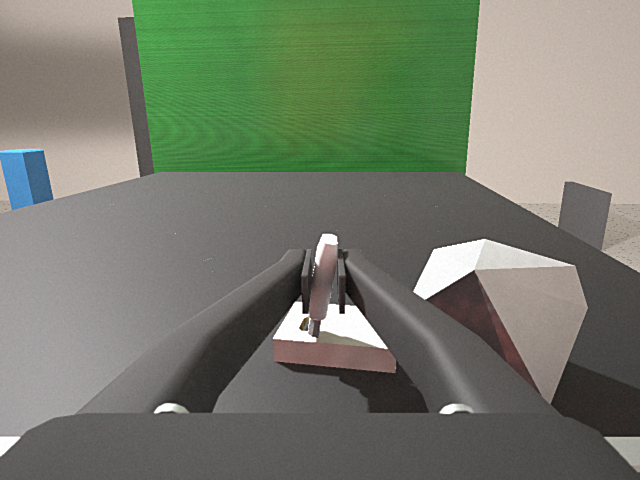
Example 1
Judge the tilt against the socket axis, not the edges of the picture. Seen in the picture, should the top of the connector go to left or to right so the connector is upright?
left
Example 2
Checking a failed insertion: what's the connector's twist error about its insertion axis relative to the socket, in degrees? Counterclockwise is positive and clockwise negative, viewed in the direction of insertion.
11°
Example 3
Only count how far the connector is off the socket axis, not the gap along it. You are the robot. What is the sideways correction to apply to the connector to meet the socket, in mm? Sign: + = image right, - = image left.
-3.0 mm
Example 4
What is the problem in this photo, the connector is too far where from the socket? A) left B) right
B
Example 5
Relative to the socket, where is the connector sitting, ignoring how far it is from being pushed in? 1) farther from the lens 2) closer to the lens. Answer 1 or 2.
2
